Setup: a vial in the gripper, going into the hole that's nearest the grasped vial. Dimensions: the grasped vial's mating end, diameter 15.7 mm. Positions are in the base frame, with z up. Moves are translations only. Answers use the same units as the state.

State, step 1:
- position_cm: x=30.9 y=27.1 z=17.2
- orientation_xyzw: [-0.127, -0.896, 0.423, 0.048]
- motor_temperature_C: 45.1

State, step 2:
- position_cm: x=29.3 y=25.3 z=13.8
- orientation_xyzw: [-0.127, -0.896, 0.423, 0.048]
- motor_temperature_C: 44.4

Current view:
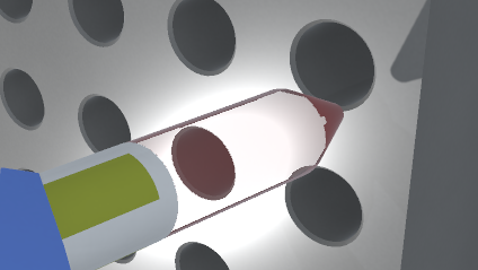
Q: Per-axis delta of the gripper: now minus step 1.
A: x=-1.6 y=-1.8 z=-3.4
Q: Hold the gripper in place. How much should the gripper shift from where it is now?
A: x=0.0 y=0.0 z=0.0
